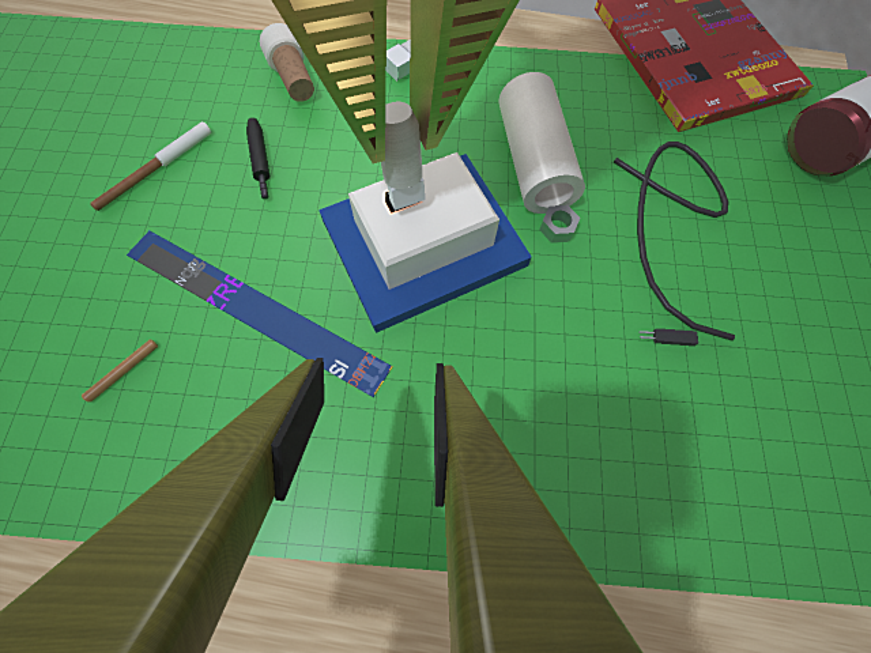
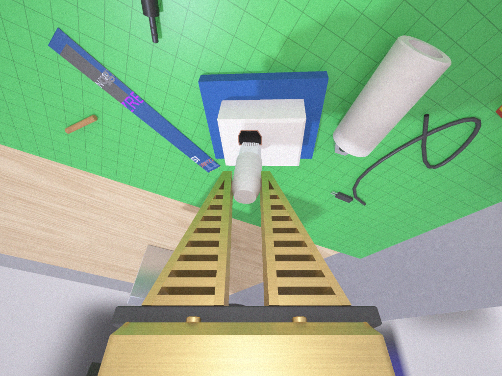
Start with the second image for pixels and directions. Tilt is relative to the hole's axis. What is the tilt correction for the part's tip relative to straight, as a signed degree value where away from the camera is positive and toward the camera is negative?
-6°

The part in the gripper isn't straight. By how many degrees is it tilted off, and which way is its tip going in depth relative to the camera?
6°, tip away from the camera

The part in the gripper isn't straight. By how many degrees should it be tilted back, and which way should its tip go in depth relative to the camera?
6°, tip toward the camera

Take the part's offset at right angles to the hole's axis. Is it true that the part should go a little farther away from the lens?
No

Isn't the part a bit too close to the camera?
No

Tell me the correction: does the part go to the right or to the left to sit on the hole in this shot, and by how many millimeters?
To the left, 1.3 millimeters
